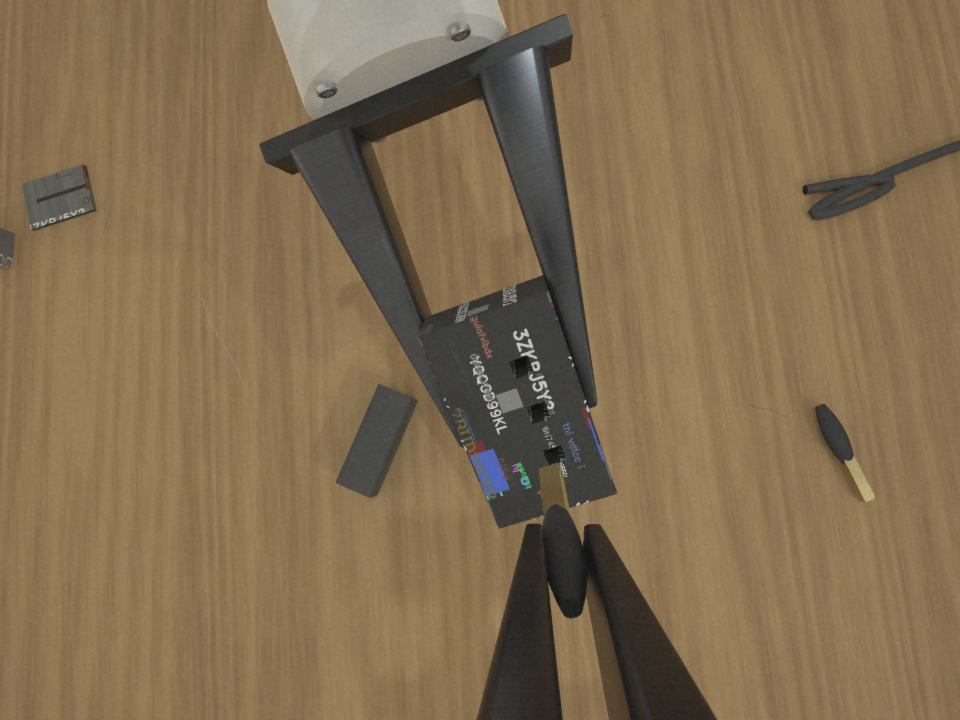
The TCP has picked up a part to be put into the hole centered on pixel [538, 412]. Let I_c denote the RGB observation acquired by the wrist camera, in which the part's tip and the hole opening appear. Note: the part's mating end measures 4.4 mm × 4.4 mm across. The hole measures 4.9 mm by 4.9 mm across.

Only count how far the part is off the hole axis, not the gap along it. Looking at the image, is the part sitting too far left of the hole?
No

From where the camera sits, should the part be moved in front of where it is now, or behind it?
in front

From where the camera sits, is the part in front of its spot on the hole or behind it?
behind

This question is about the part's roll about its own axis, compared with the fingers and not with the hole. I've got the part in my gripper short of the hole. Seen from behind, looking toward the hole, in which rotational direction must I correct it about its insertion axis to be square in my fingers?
Clockwise

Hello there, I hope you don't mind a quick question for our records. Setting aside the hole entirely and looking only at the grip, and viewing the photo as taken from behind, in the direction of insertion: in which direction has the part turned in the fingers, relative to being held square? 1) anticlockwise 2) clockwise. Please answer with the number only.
1
